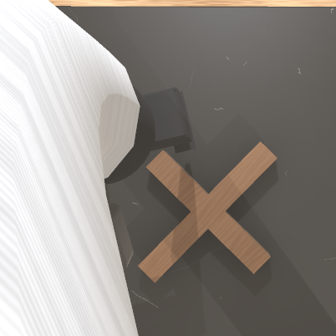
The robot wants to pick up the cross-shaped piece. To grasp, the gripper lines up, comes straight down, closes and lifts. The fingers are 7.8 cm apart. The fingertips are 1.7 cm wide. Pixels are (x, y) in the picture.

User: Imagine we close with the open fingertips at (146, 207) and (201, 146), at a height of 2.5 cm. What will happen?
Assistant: The fingers miss it, and close on air.
